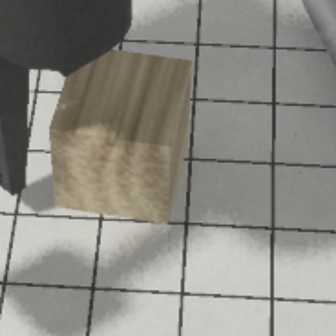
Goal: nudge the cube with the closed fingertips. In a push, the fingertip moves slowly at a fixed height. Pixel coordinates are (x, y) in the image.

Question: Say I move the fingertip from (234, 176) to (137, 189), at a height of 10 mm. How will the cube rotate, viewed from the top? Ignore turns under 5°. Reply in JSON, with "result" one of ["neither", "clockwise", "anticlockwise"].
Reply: {"result": "clockwise"}
